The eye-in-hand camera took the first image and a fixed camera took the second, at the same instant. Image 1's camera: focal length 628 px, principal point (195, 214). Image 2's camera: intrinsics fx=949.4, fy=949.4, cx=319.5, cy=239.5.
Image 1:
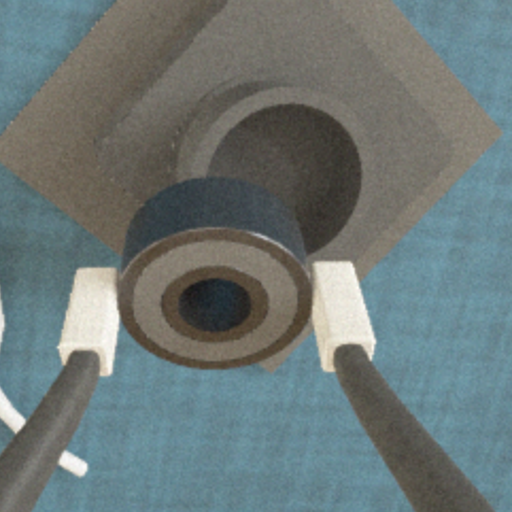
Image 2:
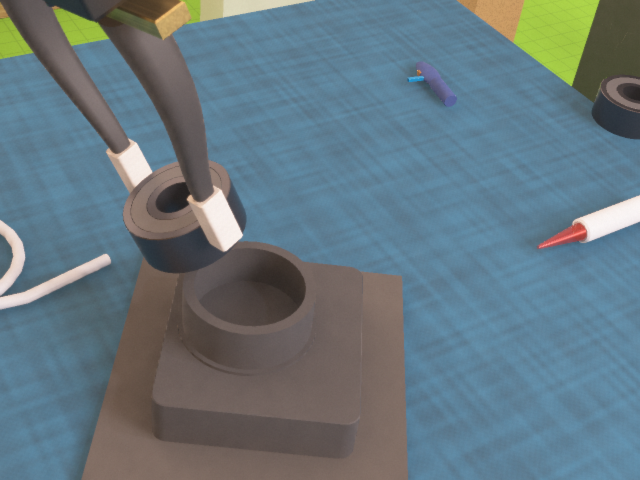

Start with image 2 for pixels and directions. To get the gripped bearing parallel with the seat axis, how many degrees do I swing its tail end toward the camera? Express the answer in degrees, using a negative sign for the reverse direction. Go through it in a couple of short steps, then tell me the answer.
Leading end at (193, 231)
10 mm back along its center line: (184, 213)
If it were straight, that would be at (194, 211)
The difference has a component of 1.0 px toward the camera
At about 1.68 px/mm, that's 1.0 / 1.68 = 0.6 mm
Its tail end leans asin(0.6 / 10) = 3° that way, so its leading end points away from the camera
=> -3

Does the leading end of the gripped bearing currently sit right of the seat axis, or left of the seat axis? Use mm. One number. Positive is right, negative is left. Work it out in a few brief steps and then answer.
Leading end at (193, 231), seat at (250, 285)
Gap along the axis ≈ 16.6 mm
Pushed straight in, it lands at (193, 262)
Its miss has a component of 58.1 px left
Scale that way ≈ 2.53 px/mm
Offset = 58.1 / 2.53 = 23.0 mm
=> -23.0

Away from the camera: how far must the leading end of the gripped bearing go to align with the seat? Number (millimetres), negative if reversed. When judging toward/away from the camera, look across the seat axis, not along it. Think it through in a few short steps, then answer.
Image 2: leading end at (193, 231), seat at (250, 285)
Image 1: leading end at (213, 251), seat at (285, 185)
Let g be the gap along the axis, d the offset away from image 2's camera, and s the offset to the right in image 2
s ≈ -22.9 mm
In image 2 it looks 19.4 mm out along the axis: 0.72 g + 0.69 d + 0.03 s = 19.4
In image 1 it looks -3.7 mm out along the axis: 0.41 g - 0.91 d - 0.01 s = -3.7
Solving: g = 16.6 mm, d = 11.8 mm
=> -11.8

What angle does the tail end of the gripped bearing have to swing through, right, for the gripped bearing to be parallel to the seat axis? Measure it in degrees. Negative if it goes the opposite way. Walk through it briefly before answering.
Leading end at (193, 231)
10 mm back along its center line: (184, 213)
If it were straight, that would be at (194, 211)
The difference has a component of 9.8 px left
At about 2.64 px/mm, that's 9.8 / 2.64 = 3.7 mm
Its tail end leans asin(3.7 / 10) = 22° that way, so its leading end points right
=> 22
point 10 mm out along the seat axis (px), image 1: (297, 195)
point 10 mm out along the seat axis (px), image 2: (251, 266)
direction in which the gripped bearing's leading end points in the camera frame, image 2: [0.27, 0.67, 0.69]
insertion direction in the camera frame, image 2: [-0.10, 0.75, 0.65]
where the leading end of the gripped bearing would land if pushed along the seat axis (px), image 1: (200, 229)

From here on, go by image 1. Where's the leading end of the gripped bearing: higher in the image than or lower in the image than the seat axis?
lower

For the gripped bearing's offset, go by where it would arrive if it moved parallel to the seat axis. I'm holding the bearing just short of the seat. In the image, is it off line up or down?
down
